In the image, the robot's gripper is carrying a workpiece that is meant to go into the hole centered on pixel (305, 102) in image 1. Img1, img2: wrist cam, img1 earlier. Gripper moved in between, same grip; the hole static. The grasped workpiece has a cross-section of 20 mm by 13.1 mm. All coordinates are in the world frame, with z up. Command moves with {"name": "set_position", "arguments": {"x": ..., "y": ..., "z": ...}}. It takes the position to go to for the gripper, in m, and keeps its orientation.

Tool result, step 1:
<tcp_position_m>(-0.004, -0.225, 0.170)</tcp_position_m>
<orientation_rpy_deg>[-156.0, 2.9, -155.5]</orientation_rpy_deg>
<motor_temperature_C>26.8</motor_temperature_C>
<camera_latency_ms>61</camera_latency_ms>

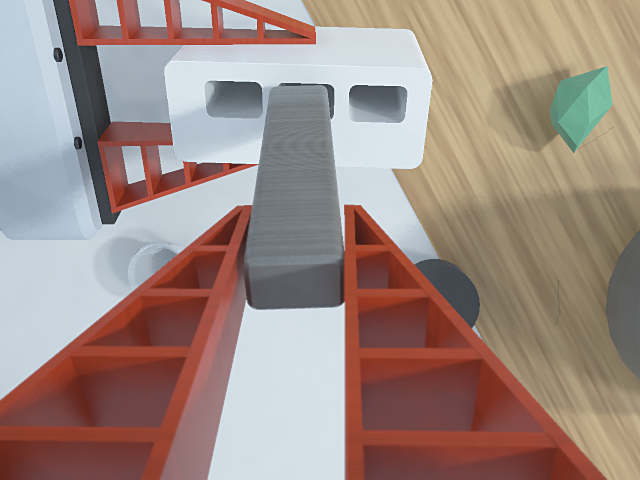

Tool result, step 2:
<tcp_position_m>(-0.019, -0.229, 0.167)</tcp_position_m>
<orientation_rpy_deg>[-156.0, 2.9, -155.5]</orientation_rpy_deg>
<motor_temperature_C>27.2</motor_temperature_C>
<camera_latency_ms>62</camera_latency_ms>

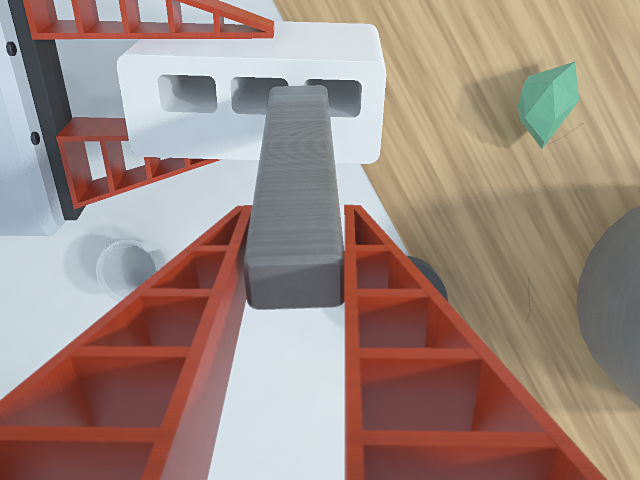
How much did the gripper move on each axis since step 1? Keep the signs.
(-0.015, -0.004, -0.003)
